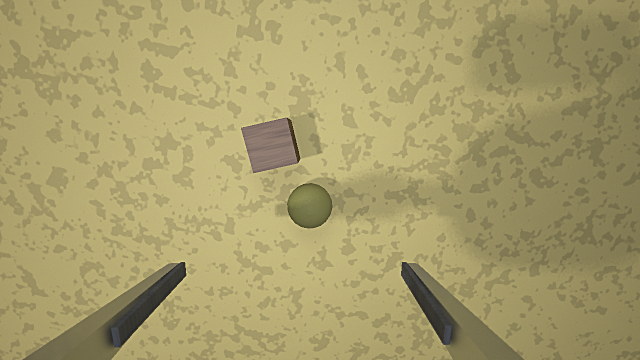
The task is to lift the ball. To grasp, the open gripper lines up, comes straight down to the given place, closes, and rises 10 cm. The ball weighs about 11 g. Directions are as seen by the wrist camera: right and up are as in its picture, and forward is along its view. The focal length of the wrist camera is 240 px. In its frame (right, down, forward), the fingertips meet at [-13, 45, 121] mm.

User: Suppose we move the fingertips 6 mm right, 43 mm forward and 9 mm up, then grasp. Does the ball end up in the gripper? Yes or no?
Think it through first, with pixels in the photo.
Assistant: Open fingertips: [230, 231] and [388, 231]
Their height above the table: 34 mm
Way in: clear.
Between the pads: nothing. They close 3 mm short of it.
Answer: No
